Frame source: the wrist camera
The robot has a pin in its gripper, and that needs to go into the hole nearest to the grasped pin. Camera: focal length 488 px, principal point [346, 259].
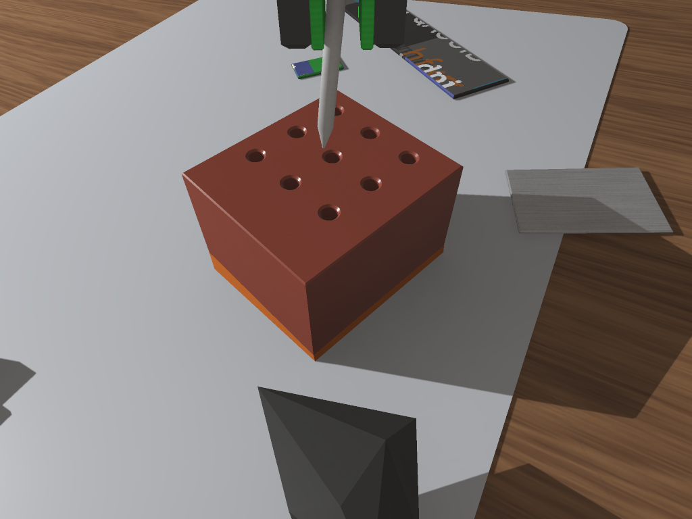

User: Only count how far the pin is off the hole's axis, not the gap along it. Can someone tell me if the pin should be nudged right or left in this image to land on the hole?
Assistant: It should be nudged right.

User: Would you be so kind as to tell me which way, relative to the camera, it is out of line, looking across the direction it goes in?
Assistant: Away from the camera

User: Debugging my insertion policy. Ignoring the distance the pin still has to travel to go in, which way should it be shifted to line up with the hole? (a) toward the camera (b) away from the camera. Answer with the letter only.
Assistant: a

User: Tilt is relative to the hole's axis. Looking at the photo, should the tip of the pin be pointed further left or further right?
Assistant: It should be pointed further right.

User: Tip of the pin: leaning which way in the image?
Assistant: Left

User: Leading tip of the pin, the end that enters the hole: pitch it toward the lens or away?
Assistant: Away
